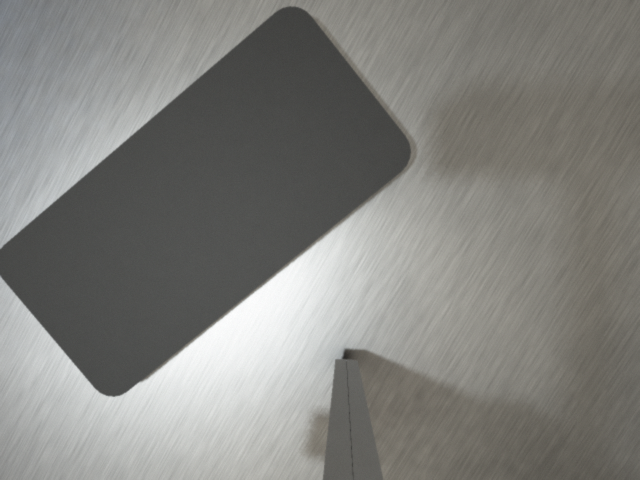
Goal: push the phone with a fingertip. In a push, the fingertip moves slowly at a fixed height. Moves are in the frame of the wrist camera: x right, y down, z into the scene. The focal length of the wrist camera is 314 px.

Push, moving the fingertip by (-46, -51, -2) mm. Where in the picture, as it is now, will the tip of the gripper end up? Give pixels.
(229, 240)

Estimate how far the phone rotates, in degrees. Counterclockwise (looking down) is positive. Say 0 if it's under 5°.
0
